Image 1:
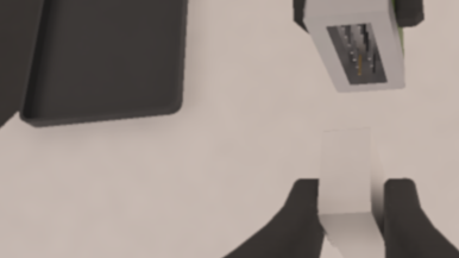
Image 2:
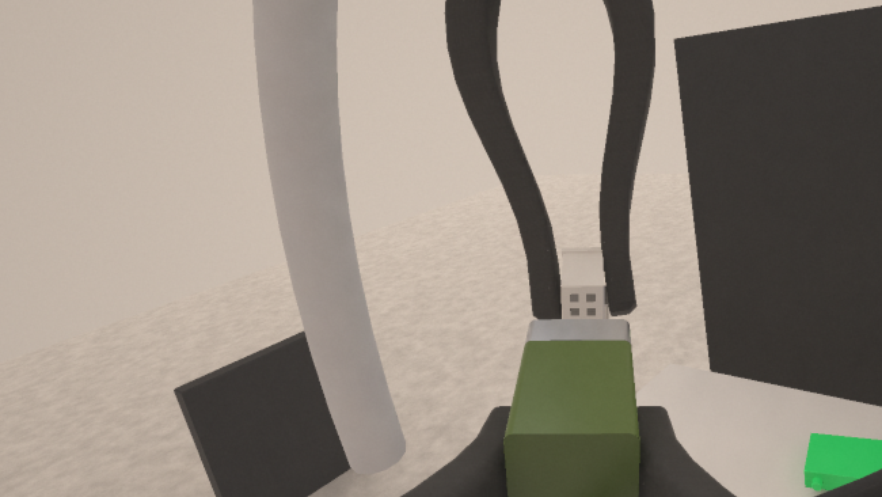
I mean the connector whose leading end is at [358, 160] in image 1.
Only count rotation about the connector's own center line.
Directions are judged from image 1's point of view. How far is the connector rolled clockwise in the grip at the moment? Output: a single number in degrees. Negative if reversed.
-8
